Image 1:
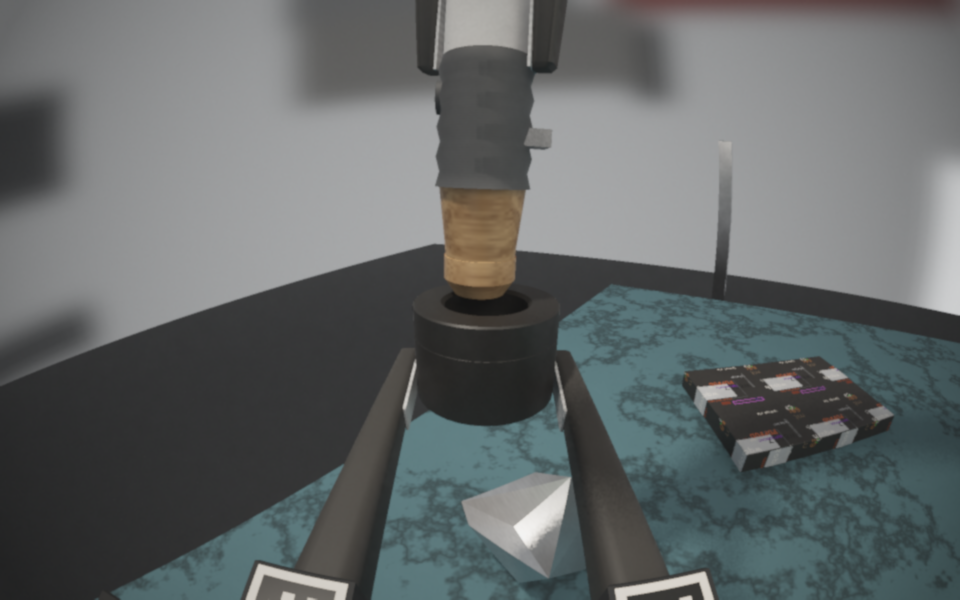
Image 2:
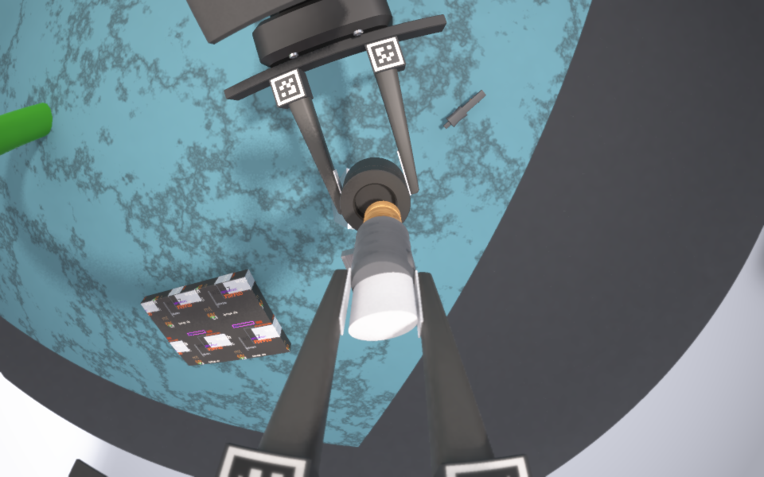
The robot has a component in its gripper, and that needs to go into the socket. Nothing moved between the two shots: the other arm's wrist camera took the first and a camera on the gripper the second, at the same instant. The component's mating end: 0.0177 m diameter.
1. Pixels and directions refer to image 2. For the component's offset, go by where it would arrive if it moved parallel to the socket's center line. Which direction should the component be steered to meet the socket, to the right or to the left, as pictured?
It should be steered to the left.
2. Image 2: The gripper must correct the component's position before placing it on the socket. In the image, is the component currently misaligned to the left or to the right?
To the right
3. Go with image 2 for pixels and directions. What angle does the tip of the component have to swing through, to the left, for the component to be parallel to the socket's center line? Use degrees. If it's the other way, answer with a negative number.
1.6
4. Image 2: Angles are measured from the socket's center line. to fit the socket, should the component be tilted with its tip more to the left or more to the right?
left
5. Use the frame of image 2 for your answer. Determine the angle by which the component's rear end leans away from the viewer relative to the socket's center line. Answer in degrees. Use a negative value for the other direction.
-0.1
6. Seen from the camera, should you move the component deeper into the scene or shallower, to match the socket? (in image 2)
Shallower
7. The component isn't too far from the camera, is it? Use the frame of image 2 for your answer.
Yes, it is.
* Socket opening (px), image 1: (486, 300)
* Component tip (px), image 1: (479, 291)
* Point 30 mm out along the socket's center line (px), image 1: (487, 172)
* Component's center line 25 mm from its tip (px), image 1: (482, 192)
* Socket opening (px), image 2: (375, 204)
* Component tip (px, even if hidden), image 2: (382, 214)
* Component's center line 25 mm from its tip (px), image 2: (382, 239)
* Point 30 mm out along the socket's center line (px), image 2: (375, 233)
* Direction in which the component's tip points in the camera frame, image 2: [0.00, -0.49, 0.87]
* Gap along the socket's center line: 0 mm
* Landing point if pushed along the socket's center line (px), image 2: (382, 214)
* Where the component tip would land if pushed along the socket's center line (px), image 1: (479, 292)
